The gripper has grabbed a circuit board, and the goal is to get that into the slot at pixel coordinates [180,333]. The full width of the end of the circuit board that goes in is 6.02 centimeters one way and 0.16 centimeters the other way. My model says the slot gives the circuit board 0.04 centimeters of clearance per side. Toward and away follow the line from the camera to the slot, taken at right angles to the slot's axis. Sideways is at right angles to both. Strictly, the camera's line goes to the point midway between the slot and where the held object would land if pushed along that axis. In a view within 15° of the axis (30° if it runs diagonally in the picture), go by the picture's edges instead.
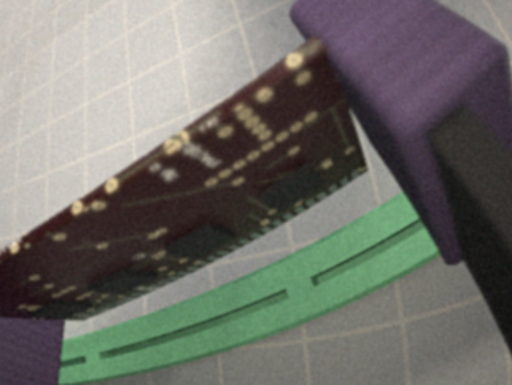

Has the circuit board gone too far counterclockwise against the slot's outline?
Yes
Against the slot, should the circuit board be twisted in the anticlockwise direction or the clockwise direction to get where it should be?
clockwise
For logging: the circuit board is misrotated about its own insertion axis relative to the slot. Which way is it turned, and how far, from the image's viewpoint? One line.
counterclockwise 3 degrees
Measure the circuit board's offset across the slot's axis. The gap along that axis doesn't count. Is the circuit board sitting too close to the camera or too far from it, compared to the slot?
Too close
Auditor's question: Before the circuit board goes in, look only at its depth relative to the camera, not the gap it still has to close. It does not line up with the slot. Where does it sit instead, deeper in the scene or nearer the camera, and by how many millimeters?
Nearer the camera, 25.8 mm
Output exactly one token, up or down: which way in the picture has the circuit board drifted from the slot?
up
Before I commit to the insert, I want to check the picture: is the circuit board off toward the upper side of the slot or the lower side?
It's off toward the upper side in the picture.
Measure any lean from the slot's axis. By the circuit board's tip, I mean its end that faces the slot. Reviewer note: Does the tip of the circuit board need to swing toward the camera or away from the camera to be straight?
The tip needs to swing 4° toward the camera.
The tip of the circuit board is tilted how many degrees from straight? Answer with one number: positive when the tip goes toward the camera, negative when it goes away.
-4°
